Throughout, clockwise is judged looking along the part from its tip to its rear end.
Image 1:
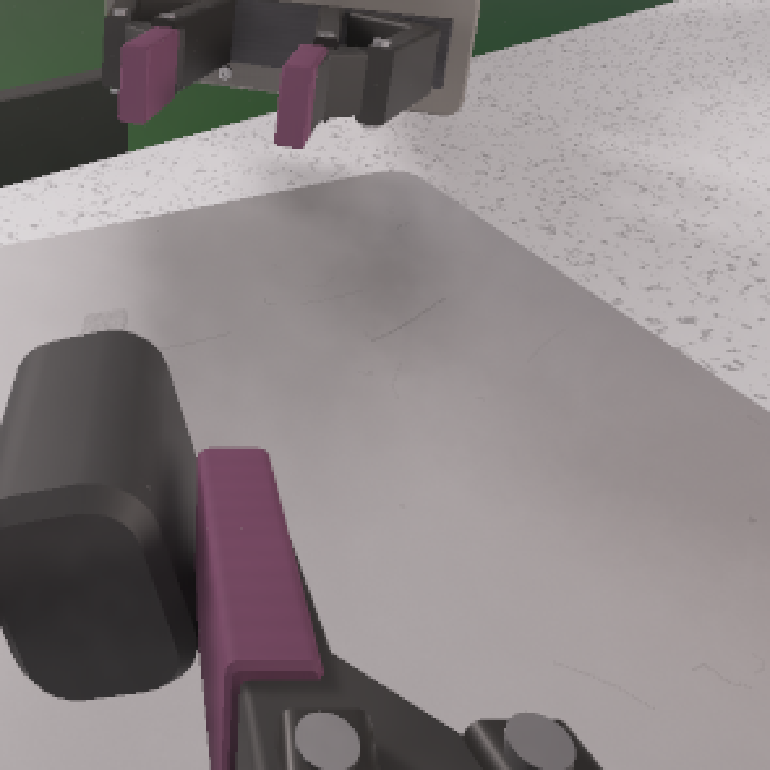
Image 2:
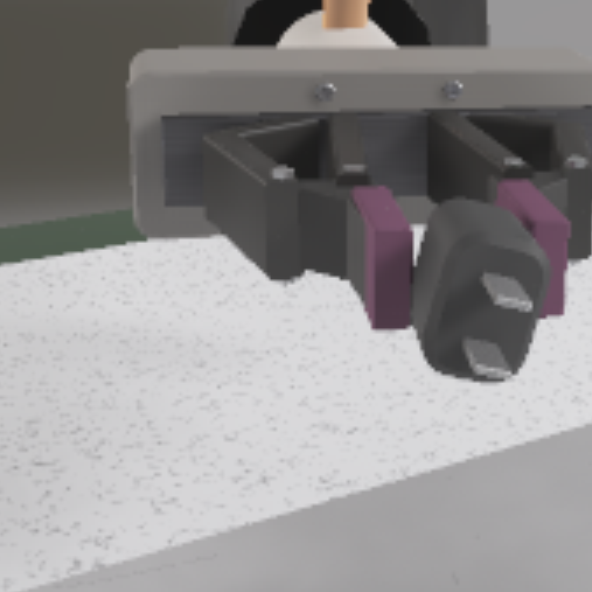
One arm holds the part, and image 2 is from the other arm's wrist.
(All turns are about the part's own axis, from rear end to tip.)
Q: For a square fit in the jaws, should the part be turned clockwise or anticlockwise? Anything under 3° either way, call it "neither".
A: anticlockwise
